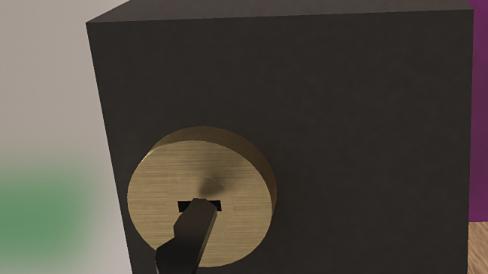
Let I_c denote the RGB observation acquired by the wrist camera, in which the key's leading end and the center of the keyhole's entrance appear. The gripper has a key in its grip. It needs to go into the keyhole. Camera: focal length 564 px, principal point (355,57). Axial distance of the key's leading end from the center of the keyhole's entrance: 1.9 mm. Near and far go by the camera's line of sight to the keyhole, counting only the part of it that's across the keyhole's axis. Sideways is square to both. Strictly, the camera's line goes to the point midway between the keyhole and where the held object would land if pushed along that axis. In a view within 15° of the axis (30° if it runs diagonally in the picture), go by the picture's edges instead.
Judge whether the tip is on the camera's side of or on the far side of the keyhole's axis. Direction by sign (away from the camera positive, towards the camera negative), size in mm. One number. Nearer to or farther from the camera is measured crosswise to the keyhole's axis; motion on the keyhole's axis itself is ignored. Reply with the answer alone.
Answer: -2.2

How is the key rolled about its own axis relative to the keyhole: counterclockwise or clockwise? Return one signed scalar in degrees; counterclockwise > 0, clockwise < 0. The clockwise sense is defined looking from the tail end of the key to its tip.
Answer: -3.2

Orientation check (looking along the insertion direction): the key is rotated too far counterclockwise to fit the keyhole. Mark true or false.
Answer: False

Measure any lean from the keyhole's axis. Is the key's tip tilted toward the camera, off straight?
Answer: Yes.

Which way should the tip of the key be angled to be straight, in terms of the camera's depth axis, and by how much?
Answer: Away from the camera, 2.8°

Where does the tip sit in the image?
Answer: (199,202)

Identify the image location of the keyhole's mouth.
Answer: (199,206)

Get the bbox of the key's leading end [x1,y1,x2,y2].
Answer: [193, 198, 206, 206]

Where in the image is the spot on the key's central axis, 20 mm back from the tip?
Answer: (171,268)

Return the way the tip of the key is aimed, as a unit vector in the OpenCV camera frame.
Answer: [0.00, -0.36, 0.93]

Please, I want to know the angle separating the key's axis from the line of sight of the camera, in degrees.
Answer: 38.0°

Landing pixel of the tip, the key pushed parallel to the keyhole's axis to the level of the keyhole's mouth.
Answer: (202,197)
